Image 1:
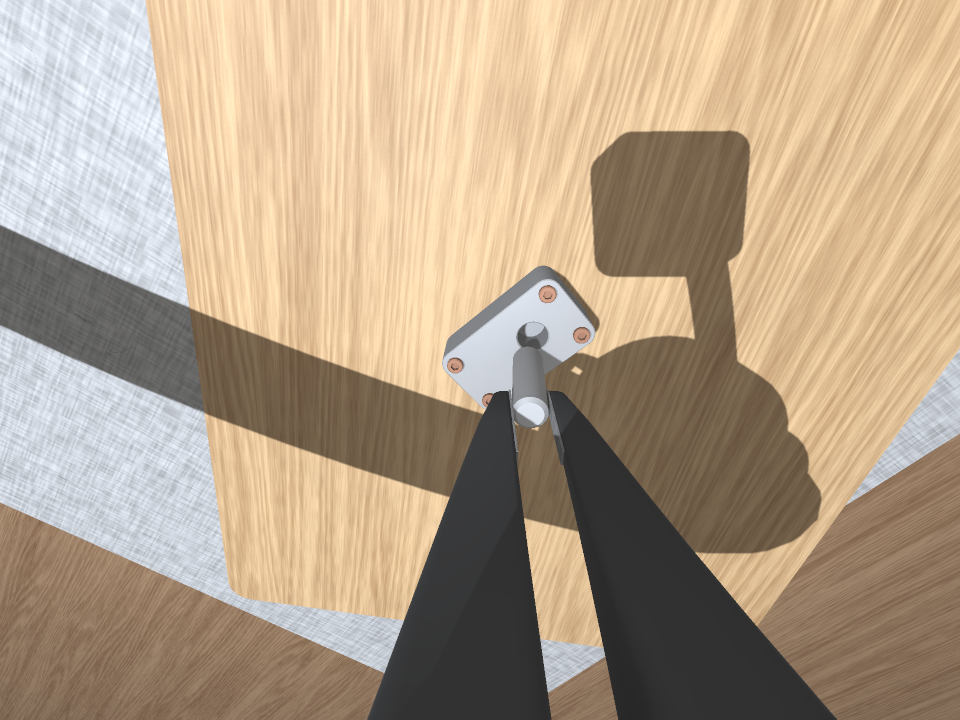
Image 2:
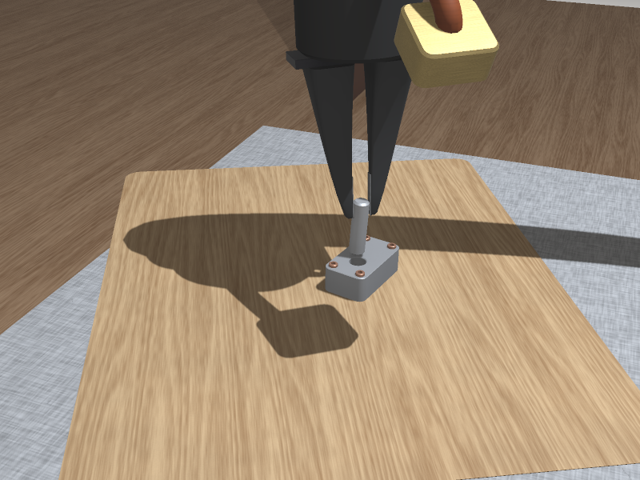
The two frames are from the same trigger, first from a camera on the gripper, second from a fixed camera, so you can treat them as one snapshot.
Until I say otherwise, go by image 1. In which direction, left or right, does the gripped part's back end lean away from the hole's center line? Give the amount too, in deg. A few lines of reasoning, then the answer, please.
Tip at [527, 358]
30 mm back along its center line: [529, 396]
If it were straight, that would be at [533, 399]
The difference has a component of 3.3 px left
At about 3.0 px/mm, that's 3.3 / 3.0 = 1.1 mm
Its back end leans asin(1.1 / 30) = 2° that way, so its tip points right
=> Left, 2 deg
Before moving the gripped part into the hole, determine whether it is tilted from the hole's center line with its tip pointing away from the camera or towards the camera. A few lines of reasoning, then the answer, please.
Tip at [527, 358]
30 mm back along its center line: [529, 396]
If it were straight, that would be at [533, 399]
The difference has a component of 3.1 px towards the camera
At about 2.54 px/mm, that's 3.1 / 2.54 = 1.2 mm
Its back end leans asin(1.2 / 30) = 2° that way, so its tip points away from the camera
=> Away
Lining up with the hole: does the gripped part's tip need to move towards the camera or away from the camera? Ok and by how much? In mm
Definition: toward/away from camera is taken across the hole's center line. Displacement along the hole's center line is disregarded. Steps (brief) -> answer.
Image 1: tip at [527, 358], hole at [532, 337]
Image 2: tip at [356, 252], hole at [357, 261]
Let g be the gap along the axis, d the offset away from image 1's camera, and s the offset to the right in image 1
s ≈ -3.3 mm
In image 1 it looks 8.0 mm out along the axis: 0.42 g + 0.91 d + 0.02 s = 8.0
In image 2 it looks 6.4 mm out along the axis: 0.86 g + 0.43 d - 0.26 s = 6.4
Solving: g = 2.6 mm, d = 7.7 mm
=> Towards, 7.7 mm
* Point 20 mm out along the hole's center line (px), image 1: [536, 360]
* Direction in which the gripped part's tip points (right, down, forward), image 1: [0.08, -0.42, 0.90]
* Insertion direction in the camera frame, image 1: [0.04, -0.46, 0.89]
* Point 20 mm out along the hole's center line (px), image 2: [358, 236]
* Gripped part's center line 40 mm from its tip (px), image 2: [361, 202]
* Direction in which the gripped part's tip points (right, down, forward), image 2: [-0.06, 0.86, 0.50]
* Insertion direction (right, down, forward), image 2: [-0.01, 0.88, 0.48]
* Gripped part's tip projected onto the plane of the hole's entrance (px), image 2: [356, 255]
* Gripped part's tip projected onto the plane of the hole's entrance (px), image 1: [527, 355]
